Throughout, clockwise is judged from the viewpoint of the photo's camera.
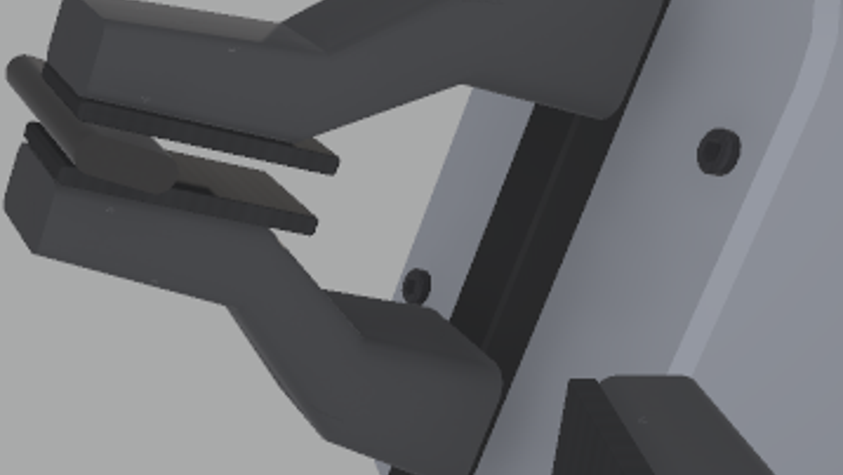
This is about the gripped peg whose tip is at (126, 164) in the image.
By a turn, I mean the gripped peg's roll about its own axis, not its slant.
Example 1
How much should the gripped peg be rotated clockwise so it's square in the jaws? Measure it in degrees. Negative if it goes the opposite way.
-4
